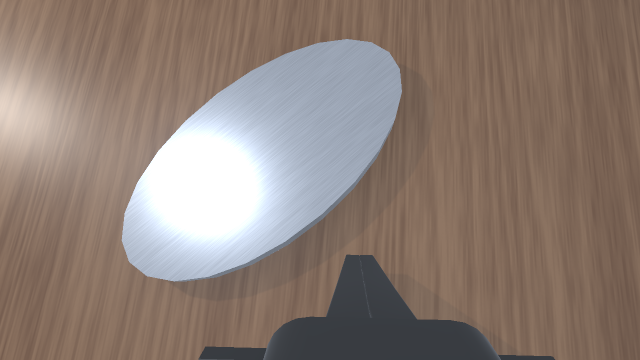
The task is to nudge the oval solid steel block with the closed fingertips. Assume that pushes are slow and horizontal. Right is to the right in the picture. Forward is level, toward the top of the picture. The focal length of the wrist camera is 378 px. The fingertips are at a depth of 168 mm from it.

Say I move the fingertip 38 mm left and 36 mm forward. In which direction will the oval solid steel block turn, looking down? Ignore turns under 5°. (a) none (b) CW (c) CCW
b

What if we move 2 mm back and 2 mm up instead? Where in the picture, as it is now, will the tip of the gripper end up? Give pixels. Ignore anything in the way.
(359, 273)

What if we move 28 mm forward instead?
(357, 207)
